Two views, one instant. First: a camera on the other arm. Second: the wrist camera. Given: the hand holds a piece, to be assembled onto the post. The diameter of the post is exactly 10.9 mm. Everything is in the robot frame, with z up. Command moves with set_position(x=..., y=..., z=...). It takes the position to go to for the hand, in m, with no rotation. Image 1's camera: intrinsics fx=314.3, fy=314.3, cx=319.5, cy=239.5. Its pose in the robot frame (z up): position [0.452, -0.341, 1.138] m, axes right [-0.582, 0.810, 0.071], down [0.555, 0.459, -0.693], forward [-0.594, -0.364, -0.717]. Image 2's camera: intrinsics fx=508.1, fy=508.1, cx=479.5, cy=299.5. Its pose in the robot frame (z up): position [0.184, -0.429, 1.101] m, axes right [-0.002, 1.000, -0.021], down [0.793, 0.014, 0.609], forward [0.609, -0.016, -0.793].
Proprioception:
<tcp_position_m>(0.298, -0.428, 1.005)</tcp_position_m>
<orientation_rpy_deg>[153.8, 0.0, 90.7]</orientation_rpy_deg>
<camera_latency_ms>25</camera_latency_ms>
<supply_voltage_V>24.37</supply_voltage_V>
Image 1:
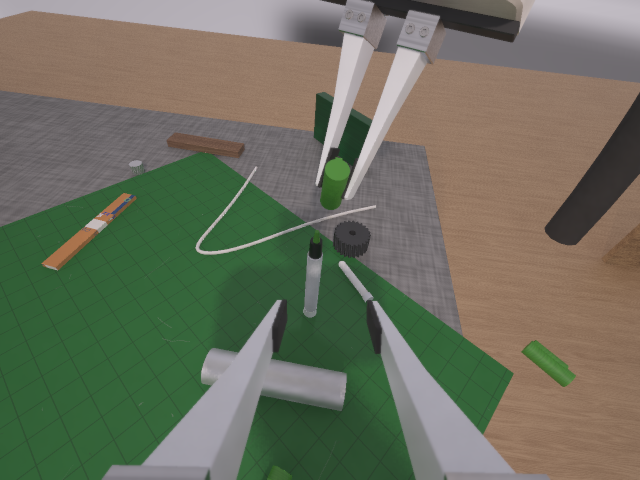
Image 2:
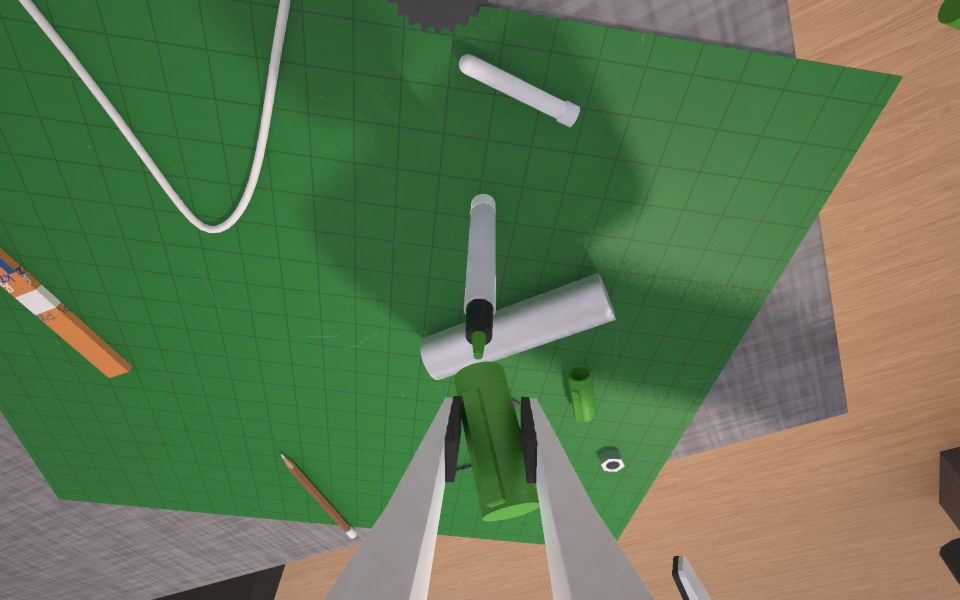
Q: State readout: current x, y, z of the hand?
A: (0.298, -0.428, 1.005)
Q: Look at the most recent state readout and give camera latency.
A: 25 ms
